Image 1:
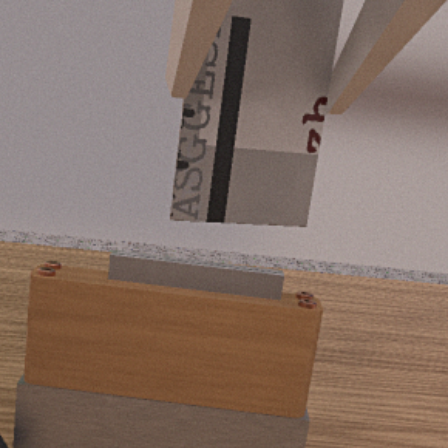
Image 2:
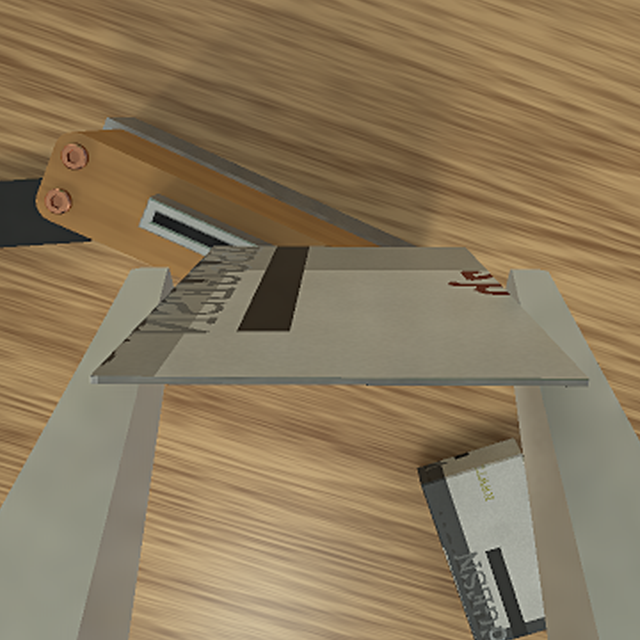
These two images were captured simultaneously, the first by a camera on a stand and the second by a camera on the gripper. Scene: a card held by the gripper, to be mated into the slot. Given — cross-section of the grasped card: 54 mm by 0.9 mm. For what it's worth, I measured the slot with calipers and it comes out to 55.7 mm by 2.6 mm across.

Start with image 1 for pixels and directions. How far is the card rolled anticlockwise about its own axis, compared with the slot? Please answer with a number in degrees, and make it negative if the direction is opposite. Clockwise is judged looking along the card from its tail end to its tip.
24
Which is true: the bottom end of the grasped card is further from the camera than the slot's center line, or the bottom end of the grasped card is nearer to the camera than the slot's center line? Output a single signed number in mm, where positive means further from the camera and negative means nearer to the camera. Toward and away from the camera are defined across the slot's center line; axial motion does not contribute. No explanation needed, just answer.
13.3
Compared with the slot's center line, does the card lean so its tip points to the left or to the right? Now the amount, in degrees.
0 deg
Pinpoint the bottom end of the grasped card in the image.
(240, 223)
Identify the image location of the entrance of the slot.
(197, 261)
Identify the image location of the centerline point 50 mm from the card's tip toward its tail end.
(260, 76)
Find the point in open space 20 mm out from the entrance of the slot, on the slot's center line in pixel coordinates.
(204, 204)
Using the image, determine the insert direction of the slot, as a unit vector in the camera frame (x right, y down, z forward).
[-0.11, 0.94, 0.32]
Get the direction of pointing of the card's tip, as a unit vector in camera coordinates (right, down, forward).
[-0.11, 0.94, 0.32]
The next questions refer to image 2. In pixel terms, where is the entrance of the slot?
(264, 266)
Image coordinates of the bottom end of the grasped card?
(339, 248)
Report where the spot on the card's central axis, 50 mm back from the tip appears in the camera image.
(339, 303)
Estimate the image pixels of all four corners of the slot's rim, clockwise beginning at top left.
(155, 211), (374, 309), (370, 319), (151, 221)
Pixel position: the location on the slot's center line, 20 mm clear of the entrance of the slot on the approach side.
(255, 284)
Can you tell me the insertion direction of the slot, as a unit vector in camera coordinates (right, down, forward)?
[0.00, -0.23, 0.97]
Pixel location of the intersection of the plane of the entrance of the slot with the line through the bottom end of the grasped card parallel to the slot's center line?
(339, 239)
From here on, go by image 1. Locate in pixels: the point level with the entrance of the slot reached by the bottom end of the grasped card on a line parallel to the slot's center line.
(235, 259)
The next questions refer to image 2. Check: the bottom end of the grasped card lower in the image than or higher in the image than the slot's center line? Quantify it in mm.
higher, 6.4 mm
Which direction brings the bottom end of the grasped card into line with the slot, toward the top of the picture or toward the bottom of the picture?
down
